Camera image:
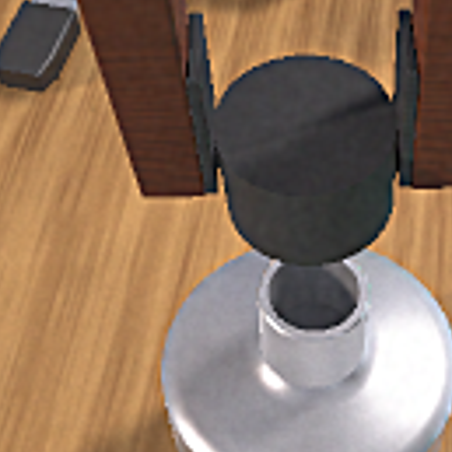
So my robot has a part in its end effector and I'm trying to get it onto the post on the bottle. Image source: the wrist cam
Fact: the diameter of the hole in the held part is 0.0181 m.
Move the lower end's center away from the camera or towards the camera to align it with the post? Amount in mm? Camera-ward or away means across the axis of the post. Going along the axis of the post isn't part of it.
away, 0.7 mm
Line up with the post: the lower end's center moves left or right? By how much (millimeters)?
right, 0.7 mm
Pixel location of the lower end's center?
(311, 197)
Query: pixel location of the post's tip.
(314, 291)
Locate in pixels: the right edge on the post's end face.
(370, 292)
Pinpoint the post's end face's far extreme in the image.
(315, 245)
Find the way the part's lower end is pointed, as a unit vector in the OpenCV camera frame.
[-0.06, 0.52, 0.85]
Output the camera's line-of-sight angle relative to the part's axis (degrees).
36°
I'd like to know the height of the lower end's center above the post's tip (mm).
25.0 mm
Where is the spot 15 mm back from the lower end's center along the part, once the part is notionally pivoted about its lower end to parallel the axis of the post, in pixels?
(312, 122)
